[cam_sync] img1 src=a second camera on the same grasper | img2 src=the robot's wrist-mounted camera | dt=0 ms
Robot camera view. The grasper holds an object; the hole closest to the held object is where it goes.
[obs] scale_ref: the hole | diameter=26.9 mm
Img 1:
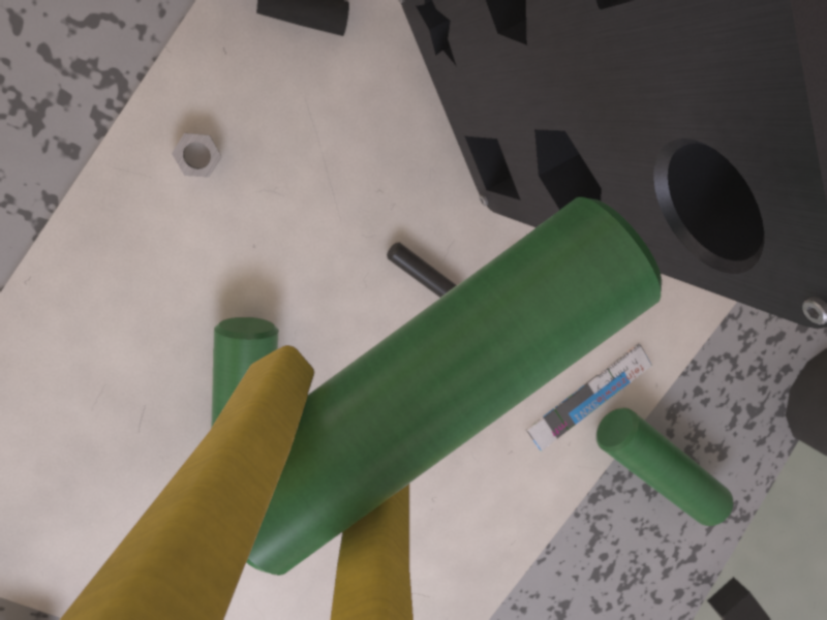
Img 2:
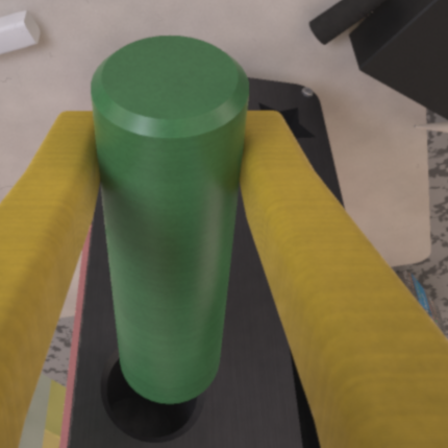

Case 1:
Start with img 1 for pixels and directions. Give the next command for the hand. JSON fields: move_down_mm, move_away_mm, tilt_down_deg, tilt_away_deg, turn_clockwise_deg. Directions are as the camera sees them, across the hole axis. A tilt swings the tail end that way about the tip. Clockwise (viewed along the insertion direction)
{"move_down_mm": 1.4, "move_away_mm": 0.6, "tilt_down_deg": -7, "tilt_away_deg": -7, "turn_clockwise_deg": 0}
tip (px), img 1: [622, 245]
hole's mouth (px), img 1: [704, 208]
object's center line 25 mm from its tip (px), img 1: [522, 318]
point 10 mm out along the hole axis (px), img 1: [664, 230]
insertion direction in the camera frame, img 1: [0.87, -0.48, 0.11]
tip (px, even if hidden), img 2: [169, 357]
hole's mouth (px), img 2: [153, 386]
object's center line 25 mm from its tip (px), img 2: [169, 306]
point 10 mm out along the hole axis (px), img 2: [158, 372]
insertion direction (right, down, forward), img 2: [-0.17, 0.68, 0.72]
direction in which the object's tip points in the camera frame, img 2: [0.00, 0.73, 0.68]
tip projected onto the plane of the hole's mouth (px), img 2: [158, 386]
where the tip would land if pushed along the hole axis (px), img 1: [701, 201]
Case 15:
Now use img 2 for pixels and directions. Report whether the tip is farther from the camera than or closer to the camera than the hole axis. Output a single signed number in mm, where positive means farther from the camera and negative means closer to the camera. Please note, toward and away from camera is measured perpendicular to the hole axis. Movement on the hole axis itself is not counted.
0.7
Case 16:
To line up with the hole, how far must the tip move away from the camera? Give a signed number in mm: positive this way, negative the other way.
-0.7
